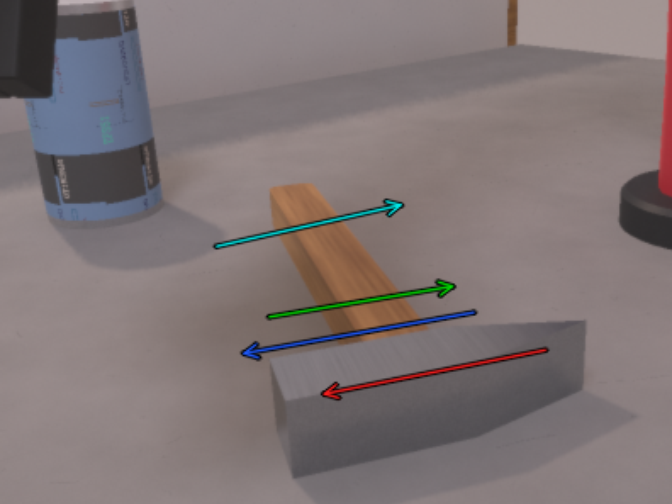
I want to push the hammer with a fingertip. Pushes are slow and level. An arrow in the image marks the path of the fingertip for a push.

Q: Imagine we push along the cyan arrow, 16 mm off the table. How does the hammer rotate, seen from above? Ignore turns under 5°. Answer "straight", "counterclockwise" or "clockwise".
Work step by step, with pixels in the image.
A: The push goes from [216, 246] to [400, 205].
In the image, it goes mostly right.
The center of mass is at [399, 372]. Projected to the push's height, it's at [399, 365].
The push's line passes above the center of mass.
Pushing right, above the center of mass, turns it clockwise.
Answer: clockwise
